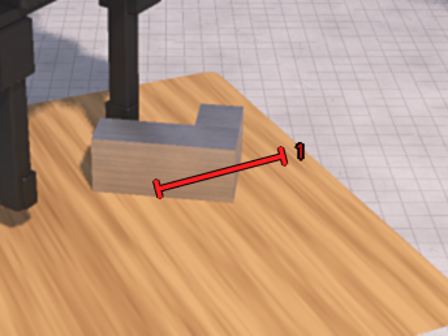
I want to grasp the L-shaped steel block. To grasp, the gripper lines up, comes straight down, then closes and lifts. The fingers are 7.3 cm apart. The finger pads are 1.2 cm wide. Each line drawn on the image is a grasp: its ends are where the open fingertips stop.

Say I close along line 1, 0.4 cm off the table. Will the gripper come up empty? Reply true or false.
true
